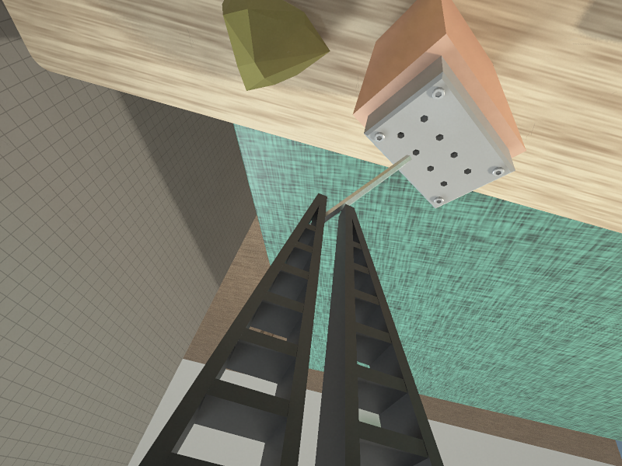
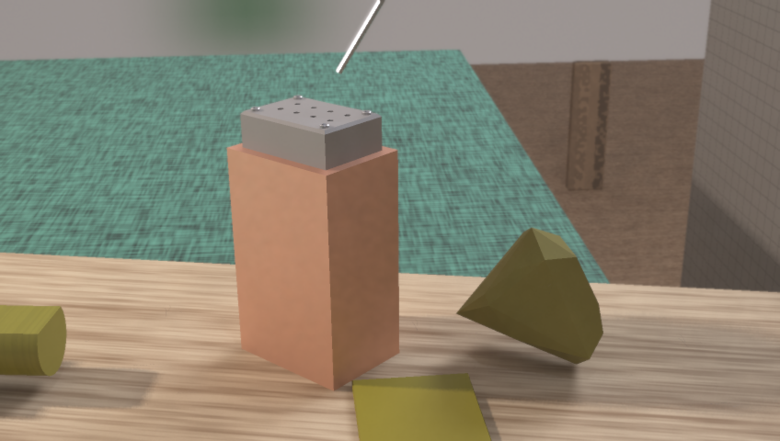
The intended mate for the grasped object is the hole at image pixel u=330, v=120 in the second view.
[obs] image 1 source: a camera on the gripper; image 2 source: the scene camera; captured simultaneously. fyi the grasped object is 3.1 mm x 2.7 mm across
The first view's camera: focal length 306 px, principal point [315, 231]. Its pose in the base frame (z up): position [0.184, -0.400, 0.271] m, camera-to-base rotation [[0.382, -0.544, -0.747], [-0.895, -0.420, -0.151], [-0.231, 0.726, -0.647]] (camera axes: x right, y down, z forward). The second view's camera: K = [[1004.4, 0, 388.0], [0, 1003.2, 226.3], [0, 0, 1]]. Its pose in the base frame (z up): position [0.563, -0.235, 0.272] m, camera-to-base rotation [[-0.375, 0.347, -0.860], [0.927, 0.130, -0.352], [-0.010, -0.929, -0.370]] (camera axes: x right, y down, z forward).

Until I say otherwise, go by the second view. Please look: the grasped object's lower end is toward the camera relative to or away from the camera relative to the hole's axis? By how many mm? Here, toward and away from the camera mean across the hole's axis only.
5.5 mm away

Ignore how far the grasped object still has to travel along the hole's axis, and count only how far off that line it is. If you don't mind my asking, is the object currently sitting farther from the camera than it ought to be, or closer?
farther

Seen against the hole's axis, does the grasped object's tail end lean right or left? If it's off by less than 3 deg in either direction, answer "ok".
right

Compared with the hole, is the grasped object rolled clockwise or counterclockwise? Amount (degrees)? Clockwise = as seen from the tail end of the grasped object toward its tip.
Unclear from this view: probably between 11 deg counterclockwise and 45 deg counterclockwise. A closer look or another angle would help.
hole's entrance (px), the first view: [424, 118]
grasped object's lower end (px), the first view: [408, 158]
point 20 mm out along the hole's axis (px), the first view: [424, 143]
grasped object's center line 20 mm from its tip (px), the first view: [378, 179]
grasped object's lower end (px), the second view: [339, 72]
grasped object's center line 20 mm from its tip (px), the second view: [359, 37]
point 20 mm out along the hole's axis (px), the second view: [329, 80]
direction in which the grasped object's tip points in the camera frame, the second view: [-0.52, 0.80, 0.32]
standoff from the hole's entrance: 22.8 mm
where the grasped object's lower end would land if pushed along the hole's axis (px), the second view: [340, 117]
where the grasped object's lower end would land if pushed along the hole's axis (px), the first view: [410, 129]

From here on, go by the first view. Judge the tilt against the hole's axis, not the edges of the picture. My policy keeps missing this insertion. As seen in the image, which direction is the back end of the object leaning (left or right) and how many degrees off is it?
Left, 31 degrees

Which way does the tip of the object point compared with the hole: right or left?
Right
